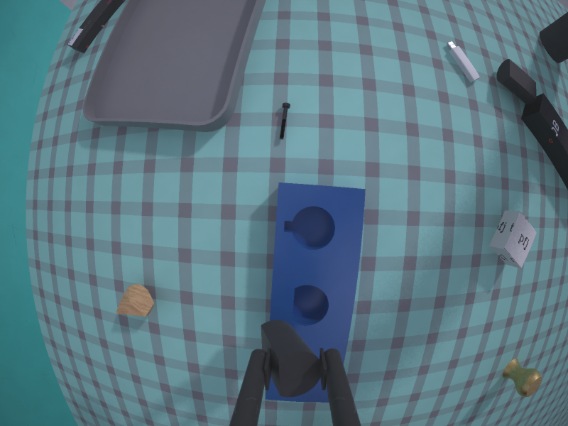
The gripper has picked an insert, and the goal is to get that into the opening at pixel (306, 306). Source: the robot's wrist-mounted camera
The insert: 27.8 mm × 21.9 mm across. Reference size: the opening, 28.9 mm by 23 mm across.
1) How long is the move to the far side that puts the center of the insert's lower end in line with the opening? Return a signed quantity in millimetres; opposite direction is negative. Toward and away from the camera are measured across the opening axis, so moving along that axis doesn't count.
-18.1
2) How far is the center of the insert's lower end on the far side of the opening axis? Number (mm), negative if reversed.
18.1
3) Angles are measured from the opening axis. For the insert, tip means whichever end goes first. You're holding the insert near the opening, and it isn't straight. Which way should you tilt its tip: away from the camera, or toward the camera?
toward
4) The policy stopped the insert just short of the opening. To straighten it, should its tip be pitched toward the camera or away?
Its tip should be pitched toward the camera.
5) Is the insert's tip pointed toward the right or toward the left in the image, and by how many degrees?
Toward the left, 18.4°
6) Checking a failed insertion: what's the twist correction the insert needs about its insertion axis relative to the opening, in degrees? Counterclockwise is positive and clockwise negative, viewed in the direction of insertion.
-4.8°
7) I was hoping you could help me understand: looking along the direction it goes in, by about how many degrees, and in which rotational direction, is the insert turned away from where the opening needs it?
4.8° counterclockwise
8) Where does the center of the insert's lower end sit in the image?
(274, 340)
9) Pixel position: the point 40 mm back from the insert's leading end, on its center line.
(294, 374)
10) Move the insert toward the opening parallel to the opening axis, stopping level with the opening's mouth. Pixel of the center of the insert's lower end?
(276, 329)
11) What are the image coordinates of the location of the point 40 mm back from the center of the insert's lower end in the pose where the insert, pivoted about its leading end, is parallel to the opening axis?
(268, 379)
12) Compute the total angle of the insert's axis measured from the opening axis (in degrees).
18.6°
